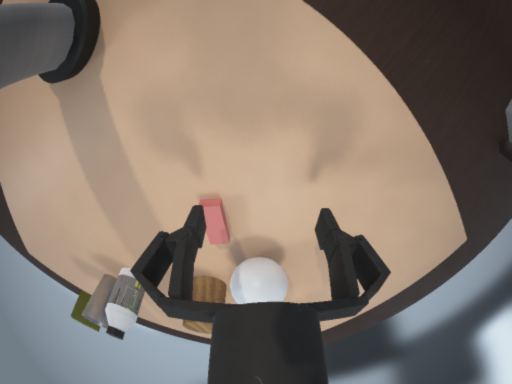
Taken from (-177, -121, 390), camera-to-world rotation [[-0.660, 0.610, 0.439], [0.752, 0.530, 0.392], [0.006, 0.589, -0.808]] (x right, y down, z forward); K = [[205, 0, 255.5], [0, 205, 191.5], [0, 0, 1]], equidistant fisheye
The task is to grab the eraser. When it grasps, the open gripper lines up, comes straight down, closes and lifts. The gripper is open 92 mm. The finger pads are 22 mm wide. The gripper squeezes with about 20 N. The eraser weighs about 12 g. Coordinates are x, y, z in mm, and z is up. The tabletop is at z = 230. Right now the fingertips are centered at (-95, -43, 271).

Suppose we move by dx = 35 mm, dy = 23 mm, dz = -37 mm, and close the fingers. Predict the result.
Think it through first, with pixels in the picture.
Open fingertips: (212, 221) and (297, 223)
Their height above the table: 4 mm
Way in: a finger hits the eraser at (208, 218).
Answer: A finger hits the eraser on the way in.
